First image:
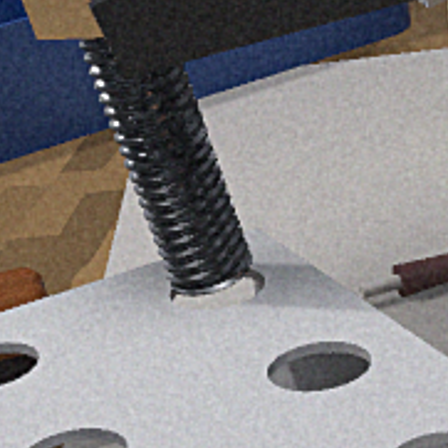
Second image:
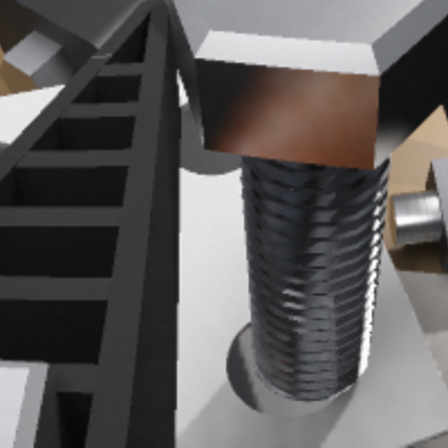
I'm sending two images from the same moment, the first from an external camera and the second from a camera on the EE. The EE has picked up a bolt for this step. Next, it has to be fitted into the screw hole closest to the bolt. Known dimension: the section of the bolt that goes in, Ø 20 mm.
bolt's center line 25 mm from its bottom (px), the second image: (313, 274)
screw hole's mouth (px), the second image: (288, 361)
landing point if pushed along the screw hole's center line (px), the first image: (213, 281)
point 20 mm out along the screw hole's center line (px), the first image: (203, 205)
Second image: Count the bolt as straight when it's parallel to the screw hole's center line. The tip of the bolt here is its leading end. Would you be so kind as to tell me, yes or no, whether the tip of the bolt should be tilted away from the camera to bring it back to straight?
Yes
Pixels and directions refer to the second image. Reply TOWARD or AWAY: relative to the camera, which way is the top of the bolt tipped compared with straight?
AWAY
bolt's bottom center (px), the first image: (212, 274)
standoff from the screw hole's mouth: 1.8 mm
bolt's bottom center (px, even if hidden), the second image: (310, 355)
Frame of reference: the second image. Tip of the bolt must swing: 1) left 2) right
1
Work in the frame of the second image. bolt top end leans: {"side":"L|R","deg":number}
{"side":"L","deg":2}
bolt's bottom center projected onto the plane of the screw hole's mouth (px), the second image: (310, 359)
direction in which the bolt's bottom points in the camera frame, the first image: [0.27, 0.86, 0.44]
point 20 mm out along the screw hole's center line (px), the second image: (292, 318)
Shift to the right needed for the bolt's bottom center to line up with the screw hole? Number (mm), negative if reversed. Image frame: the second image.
-3.6
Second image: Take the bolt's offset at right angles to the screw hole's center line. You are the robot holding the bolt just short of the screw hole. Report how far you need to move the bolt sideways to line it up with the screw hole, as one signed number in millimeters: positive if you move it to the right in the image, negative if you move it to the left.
-3.6 mm
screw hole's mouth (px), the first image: (217, 287)
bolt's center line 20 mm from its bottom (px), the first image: (184, 197)
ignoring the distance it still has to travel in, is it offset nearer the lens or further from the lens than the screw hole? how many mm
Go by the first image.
further from the lens, 3.6 mm
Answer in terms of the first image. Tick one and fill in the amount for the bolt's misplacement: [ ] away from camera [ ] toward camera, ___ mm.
Away from camera, 3.6 mm
